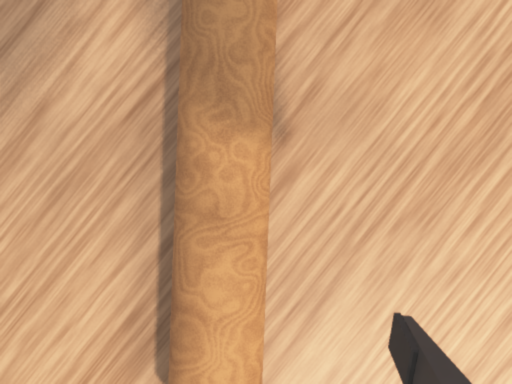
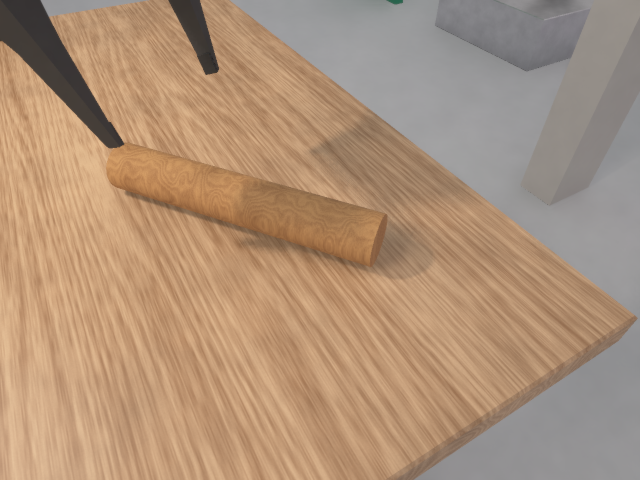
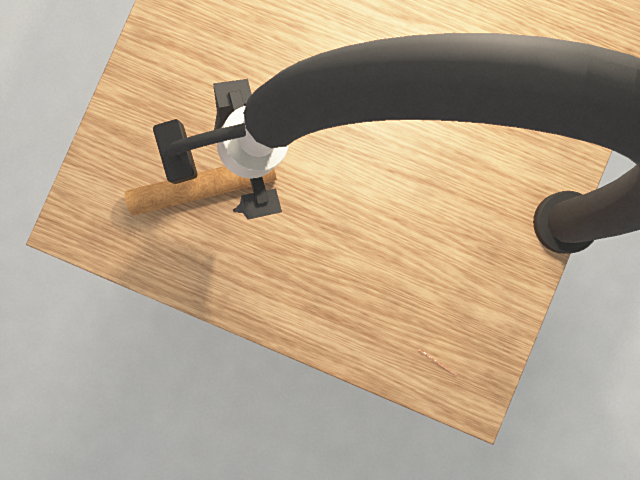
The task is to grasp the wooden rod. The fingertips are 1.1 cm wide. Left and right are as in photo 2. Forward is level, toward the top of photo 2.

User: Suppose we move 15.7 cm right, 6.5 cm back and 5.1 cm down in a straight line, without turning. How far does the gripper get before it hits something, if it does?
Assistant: All the way
